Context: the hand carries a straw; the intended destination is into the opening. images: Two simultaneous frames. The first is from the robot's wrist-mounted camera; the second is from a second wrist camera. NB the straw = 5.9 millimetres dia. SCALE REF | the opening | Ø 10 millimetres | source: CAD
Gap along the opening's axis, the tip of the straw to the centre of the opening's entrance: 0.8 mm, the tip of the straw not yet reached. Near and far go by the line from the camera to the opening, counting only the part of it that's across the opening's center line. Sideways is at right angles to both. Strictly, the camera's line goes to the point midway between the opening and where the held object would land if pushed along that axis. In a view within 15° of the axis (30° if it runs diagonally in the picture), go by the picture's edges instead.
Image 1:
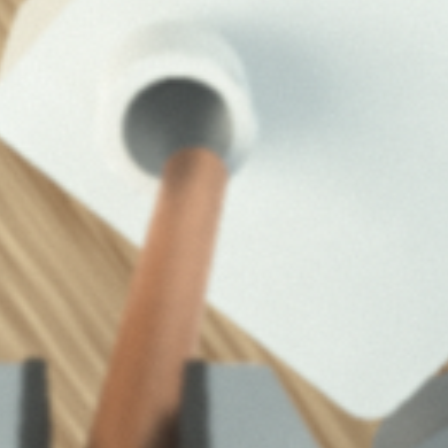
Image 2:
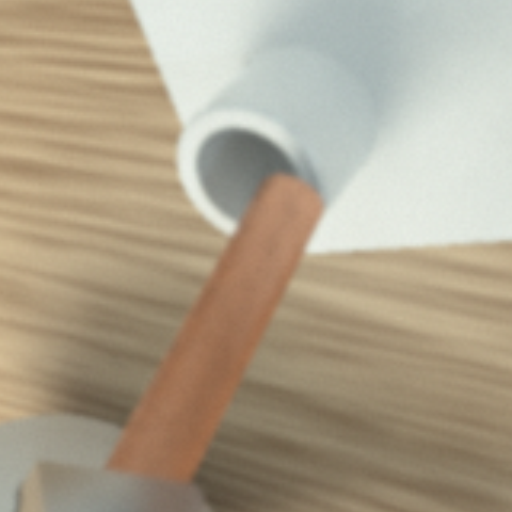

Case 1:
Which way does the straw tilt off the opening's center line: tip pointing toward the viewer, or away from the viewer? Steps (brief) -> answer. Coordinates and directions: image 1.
Tip at (195, 176)
30 mm back along its center line: (143, 396)
If it were straight, that would be at (221, 342)
The difference has a component of 49.2 px away from the viewer
At about 13.2 px/mm, that's 49.2 / 13.2 = 3.7 mm
Its rear end leans asin(3.7 / 30) = 7° that way, so its tip points toward the viewer
Answer: Toward
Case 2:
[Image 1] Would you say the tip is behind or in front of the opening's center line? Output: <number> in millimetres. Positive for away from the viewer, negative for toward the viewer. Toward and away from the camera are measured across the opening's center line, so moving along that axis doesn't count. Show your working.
Image 1: tip at (195, 176), opening at (177, 129)
Image 2: tip at (290, 201), opening at (247, 179)
Let g be the gap along the axis, d the offset away from image 1's camera, and s the offset to the right in image 1
s ≈ 1.0 mm
In image 1 it looks 4.3 mm out along the axis: 0.33 g + 0.94 d - 0.01 s = 4.3
In image 2 it looks -1.0 mm out along the axis: 0.67 g - 0.2 d - 0.72 s = -1.0
Solving: g = 0.9 mm, d = 4.3 mm
Answer: +4.3
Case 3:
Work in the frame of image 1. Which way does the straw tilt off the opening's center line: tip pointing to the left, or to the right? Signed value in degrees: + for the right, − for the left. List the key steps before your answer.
Tip at (195, 176)
30 mm back along its center line: (143, 396)
If it were straight, that would be at (221, 342)
The difference has a component of 85.3 px to the left
At about 14.98 px/mm, that's 85.3 / 14.98 = 5.7 mm
Its rear end leans asin(5.7 / 30) = 11° that way, so its tip points to the right
Answer: +11
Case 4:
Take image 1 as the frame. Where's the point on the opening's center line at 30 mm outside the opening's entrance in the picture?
(197, 280)
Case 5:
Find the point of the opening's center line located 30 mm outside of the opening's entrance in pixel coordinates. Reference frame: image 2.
(50, 400)
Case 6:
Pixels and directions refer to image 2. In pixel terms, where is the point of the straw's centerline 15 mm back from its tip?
(218, 338)
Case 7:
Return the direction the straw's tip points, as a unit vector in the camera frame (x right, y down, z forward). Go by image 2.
[0.45, -0.74, 0.51]
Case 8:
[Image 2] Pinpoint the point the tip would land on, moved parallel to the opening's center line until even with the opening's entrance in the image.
(294, 195)
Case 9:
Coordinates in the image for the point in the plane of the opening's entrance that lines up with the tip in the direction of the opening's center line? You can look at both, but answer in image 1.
(195, 173)
